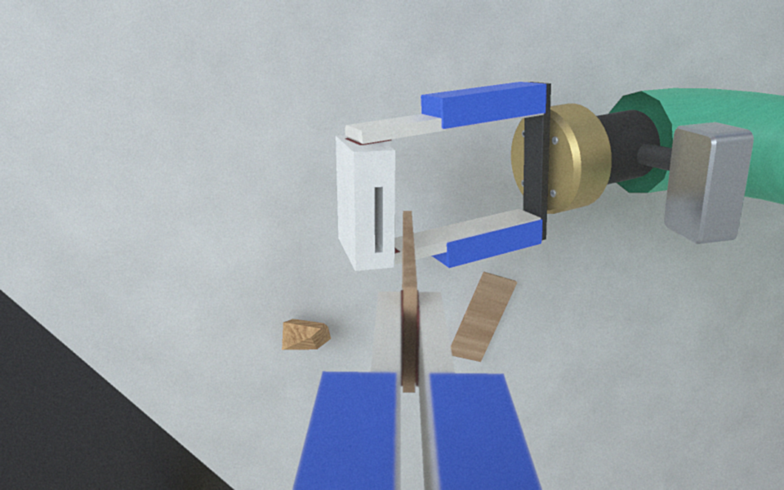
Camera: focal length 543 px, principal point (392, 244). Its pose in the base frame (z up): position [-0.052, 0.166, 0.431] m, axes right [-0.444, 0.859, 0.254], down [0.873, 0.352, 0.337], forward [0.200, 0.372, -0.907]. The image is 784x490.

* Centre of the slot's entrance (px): (378, 220)
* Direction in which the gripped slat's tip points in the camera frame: [0.02, -0.32, 0.95]
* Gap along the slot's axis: 44 mm
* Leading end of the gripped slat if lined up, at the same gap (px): (401, 248)
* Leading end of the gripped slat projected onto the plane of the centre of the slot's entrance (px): (383, 220)
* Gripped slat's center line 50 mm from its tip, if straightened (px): (444, 294)
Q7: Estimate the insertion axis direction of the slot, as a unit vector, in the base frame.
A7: [0.01, 0.01, -1.00]
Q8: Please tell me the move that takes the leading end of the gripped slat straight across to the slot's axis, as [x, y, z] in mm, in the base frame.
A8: [0.9, -2.3, 0.0]
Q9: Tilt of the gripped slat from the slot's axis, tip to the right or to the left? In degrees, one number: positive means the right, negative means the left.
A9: 15
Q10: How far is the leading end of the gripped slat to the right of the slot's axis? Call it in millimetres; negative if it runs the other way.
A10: 3
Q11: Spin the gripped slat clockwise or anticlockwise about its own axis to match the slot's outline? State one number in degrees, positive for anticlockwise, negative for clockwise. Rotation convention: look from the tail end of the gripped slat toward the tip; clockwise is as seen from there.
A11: 0
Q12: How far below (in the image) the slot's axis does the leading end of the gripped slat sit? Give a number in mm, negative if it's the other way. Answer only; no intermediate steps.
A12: 0
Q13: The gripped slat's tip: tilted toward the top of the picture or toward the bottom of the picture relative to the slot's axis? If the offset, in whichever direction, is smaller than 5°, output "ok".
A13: ok
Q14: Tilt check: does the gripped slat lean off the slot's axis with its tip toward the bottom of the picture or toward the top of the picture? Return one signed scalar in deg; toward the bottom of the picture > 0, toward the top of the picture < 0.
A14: 1
